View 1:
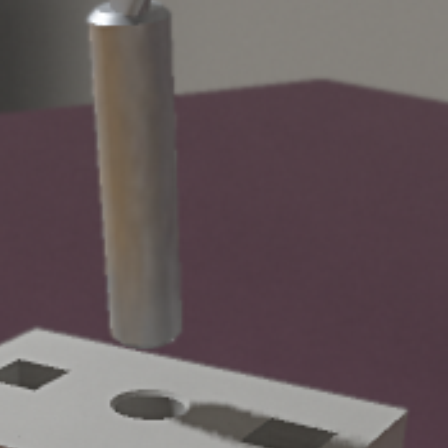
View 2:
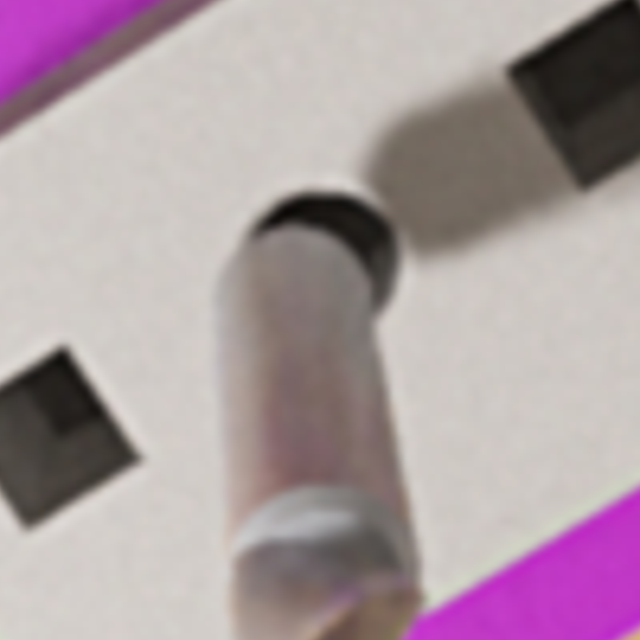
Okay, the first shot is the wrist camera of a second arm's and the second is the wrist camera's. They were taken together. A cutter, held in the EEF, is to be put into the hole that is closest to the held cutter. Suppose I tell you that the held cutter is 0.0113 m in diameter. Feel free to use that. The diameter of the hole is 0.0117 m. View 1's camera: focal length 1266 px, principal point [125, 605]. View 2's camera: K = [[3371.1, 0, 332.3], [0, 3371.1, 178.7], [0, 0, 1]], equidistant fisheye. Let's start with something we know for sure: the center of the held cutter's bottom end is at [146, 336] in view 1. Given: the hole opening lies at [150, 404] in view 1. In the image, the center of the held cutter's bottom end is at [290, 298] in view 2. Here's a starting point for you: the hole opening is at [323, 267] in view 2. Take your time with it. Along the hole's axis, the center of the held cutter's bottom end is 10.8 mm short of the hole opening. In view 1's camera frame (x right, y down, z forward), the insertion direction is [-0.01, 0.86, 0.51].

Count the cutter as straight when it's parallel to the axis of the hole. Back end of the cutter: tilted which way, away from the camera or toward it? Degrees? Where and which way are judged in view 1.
Toward the camera, 7°

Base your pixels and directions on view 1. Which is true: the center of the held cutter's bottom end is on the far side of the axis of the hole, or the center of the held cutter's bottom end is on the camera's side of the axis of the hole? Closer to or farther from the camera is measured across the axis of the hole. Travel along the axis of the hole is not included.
far side
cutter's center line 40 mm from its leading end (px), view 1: [132, 73]
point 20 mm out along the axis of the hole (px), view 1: [153, 282]
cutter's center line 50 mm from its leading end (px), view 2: [326, 593]
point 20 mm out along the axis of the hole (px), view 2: [317, 330]
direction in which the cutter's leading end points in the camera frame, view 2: [-0.05, -0.30, 0.95]
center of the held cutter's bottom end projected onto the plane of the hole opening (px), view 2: [295, 265]
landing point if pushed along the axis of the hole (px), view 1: [145, 399]
